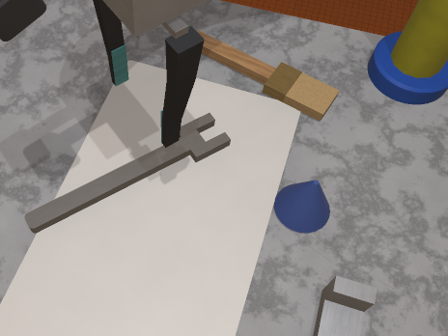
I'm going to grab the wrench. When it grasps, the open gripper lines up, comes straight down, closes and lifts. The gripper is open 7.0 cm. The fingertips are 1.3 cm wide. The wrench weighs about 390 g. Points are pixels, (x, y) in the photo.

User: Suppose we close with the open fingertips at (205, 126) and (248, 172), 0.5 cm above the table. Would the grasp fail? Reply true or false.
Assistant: true
